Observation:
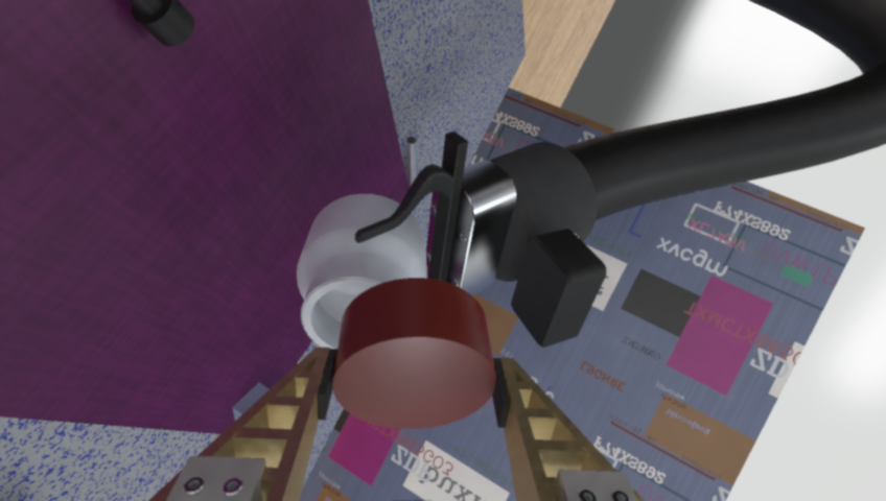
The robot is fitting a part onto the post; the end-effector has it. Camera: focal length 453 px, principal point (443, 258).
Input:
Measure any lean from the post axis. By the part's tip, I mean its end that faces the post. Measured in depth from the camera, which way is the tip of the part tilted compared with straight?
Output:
Toward the camera
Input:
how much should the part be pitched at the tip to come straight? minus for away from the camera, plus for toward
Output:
-7°
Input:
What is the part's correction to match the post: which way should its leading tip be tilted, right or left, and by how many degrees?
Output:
Right, 2 degrees
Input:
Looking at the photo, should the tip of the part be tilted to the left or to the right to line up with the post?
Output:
To the right.
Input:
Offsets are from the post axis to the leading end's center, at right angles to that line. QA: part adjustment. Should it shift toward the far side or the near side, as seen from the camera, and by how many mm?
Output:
Far side, 19.9 mm
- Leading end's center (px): (414, 328)
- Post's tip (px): (356, 321)
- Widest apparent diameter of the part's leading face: 145 px
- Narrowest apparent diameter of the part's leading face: 93 px
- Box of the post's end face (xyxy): [302, 280, 408, 357]
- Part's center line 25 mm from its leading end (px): (415, 388)
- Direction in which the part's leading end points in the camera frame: [-0.06, -0.66, 0.75]
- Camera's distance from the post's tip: 20.0 cm
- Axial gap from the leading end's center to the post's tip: 23.6 mm
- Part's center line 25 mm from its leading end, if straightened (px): (414, 382)
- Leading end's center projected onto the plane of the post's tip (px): (414, 289)
